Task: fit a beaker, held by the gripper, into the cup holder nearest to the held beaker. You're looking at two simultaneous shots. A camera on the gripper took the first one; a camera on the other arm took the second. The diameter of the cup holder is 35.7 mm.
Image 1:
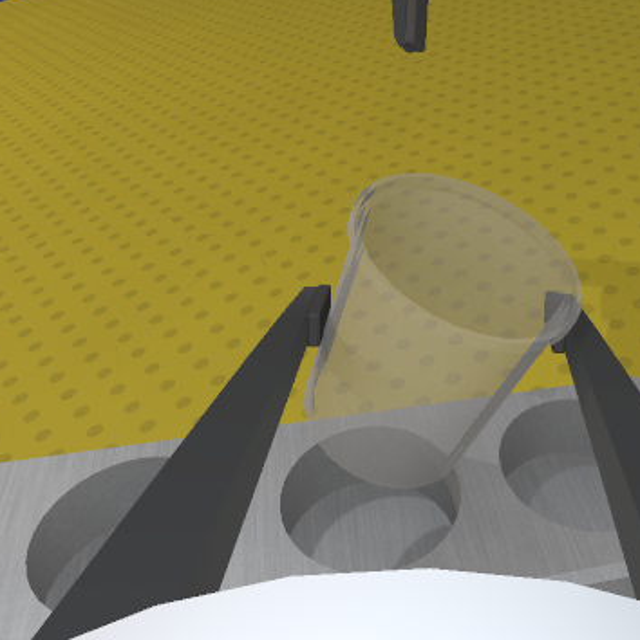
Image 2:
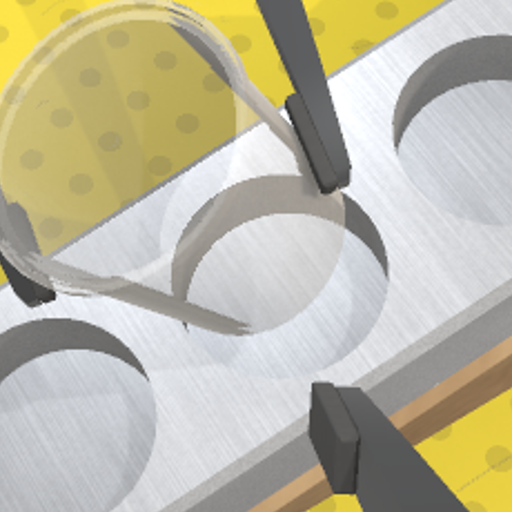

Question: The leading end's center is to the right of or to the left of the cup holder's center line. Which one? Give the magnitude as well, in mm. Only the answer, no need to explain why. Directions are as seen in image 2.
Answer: Left, 2.8 mm
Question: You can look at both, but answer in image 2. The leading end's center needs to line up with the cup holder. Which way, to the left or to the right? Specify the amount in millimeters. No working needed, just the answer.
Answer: Right, 2.8 mm
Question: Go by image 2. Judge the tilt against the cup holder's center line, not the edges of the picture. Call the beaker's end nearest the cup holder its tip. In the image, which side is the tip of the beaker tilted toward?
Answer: Right
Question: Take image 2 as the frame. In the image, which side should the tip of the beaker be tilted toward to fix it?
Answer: Left
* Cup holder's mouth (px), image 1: [371, 492]
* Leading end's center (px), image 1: [386, 413]
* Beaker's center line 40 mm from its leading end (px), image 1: [466, 256]
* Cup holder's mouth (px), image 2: [278, 272]
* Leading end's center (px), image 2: [248, 232]
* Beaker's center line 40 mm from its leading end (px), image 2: [111, 144]
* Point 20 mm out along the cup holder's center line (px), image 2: [265, 225]
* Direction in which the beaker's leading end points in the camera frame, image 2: [0.55, 0.38, 0.75]
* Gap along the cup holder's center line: 20.5 mm
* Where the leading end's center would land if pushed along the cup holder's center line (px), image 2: [262, 280]
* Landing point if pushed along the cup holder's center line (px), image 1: [386, 491]
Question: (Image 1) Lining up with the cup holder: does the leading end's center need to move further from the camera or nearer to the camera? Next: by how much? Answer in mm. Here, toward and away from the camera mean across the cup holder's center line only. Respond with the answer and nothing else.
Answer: 0.0 mm
